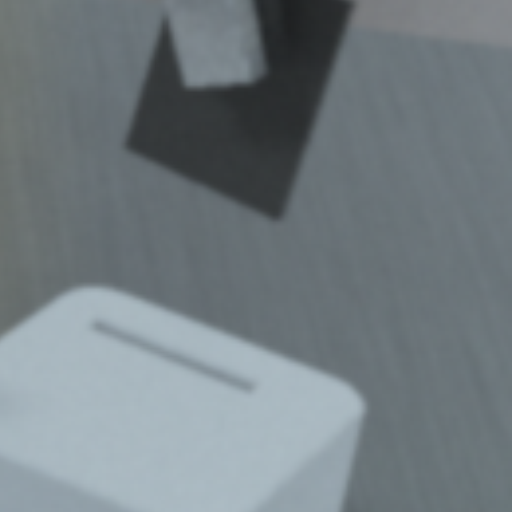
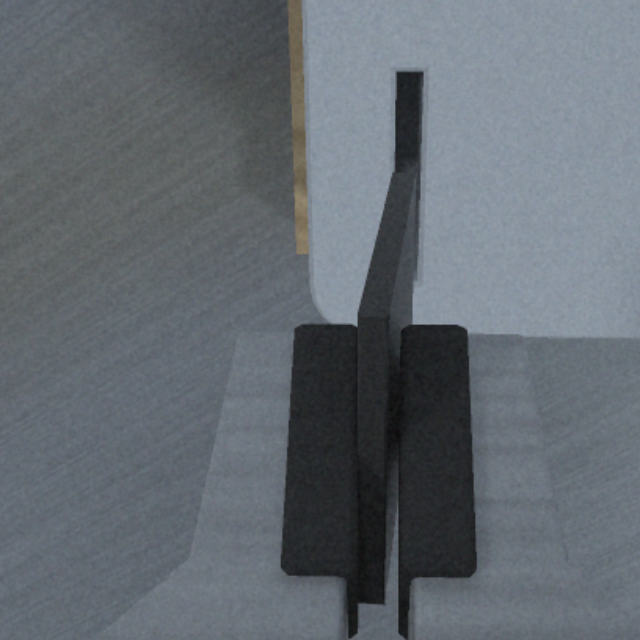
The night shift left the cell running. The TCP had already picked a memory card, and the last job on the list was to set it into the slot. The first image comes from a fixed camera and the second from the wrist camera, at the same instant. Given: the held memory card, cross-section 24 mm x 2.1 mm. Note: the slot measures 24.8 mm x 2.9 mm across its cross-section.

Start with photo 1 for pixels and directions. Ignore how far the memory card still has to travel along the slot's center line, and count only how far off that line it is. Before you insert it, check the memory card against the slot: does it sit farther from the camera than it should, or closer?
Farther

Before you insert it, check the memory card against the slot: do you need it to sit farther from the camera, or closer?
Closer

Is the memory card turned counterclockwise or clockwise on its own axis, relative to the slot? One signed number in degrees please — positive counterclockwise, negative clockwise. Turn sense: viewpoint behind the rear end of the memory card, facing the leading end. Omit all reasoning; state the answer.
0.0
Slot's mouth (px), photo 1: (171, 353)
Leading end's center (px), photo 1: (202, 183)
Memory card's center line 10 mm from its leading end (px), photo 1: (224, 117)
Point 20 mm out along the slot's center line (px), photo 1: (198, 224)
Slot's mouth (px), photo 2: (407, 183)
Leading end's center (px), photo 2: (401, 296)
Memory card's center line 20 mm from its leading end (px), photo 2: (385, 392)
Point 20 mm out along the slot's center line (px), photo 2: (410, 262)
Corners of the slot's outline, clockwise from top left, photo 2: (396, 73), (423, 73), (417, 283), (392, 283)
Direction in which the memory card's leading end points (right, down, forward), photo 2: [0.09, -0.48, 0.87]
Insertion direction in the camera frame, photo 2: [0.02, -0.55, 0.83]
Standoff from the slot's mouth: 25.5 mm
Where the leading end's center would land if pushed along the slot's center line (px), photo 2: (399, 191)
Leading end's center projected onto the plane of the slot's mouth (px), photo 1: (169, 349)

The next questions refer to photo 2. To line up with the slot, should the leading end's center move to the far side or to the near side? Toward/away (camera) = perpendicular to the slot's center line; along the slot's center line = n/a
Near side

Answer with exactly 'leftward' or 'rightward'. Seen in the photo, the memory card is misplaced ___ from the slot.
leftward

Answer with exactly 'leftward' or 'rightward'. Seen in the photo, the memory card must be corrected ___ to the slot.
rightward
